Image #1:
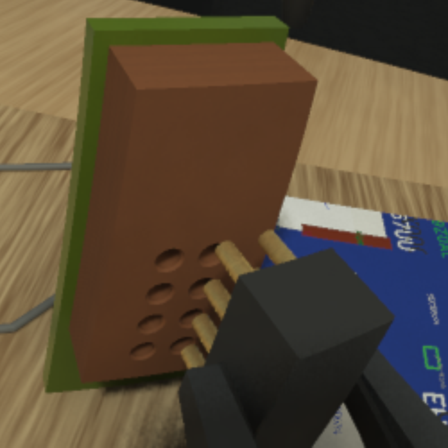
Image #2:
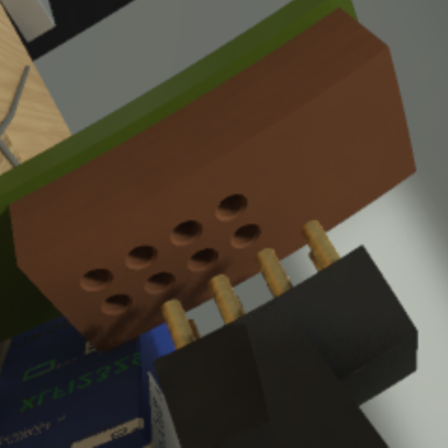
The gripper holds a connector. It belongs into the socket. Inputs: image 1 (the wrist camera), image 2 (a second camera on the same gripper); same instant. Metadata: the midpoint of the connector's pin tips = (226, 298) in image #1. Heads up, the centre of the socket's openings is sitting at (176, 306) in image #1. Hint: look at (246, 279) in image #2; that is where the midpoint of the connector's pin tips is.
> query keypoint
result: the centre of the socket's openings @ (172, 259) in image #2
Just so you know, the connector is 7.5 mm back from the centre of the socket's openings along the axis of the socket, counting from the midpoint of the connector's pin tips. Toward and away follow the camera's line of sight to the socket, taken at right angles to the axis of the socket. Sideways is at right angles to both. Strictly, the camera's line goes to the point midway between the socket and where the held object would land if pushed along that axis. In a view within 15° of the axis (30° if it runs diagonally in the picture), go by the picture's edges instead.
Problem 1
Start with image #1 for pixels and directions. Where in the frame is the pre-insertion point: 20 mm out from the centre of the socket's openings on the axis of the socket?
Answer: (212, 393)

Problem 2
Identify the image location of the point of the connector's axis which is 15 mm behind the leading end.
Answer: (271, 363)

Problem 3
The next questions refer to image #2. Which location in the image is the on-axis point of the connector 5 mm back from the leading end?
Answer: (258, 303)

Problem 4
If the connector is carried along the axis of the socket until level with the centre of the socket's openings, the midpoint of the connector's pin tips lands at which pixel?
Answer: (230, 246)

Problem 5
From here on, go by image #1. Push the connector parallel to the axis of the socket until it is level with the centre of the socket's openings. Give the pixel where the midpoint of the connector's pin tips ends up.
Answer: (210, 268)

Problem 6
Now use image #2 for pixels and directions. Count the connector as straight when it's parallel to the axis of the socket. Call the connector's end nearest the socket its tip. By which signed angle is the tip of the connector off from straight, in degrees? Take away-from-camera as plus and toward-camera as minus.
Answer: -7°

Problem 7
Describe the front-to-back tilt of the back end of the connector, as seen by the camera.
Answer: Leaning away from the camera

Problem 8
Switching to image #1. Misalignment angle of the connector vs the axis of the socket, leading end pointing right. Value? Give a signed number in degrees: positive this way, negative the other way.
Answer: -6

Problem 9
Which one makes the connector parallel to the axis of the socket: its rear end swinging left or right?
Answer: left
